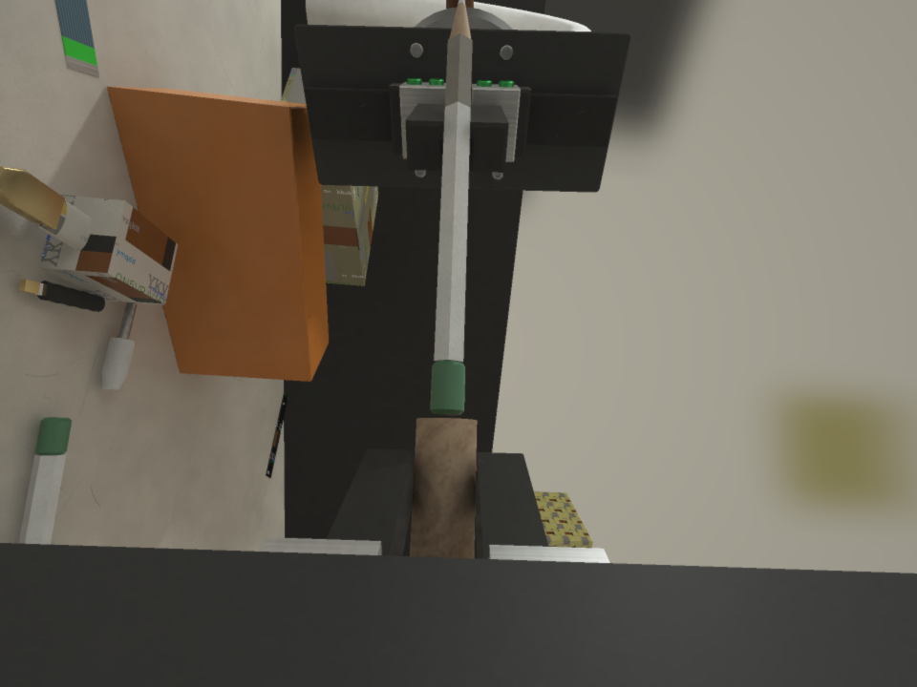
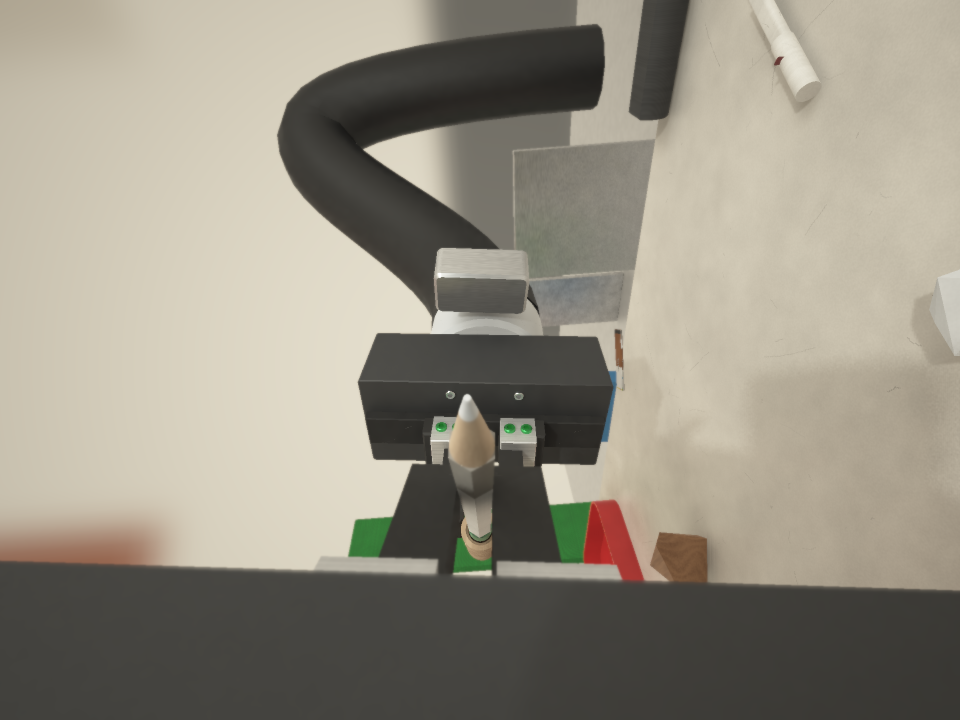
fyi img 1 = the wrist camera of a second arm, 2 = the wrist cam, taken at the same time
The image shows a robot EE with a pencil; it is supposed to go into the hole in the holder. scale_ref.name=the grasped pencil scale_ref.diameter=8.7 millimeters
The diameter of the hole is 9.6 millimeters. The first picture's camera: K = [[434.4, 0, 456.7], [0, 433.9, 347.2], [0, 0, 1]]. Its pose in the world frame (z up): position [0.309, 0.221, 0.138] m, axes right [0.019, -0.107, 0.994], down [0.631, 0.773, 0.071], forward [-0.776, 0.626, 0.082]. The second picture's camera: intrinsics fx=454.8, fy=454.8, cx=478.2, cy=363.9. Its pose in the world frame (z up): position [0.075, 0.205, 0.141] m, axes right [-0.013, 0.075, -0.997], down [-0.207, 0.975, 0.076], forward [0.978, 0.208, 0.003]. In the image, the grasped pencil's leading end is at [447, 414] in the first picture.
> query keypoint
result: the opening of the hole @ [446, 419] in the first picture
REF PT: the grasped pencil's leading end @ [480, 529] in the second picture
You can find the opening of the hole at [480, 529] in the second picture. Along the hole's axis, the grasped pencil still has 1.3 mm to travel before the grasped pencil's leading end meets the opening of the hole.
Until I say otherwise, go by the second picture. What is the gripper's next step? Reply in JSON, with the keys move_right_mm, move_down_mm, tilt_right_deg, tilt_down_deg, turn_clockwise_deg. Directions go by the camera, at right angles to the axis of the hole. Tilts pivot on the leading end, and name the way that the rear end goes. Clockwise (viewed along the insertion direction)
{"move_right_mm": 0.0, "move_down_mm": -0.2, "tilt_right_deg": 0, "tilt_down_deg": 0, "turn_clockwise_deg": 0}
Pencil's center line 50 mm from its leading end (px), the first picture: [453, 234]
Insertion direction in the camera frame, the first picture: [-0.03, 0.98, -0.22]
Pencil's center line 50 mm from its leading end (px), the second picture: [478, 508]
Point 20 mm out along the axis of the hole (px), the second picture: [479, 522]
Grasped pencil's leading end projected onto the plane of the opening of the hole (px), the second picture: [480, 529]
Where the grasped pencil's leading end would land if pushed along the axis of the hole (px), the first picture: [446, 419]
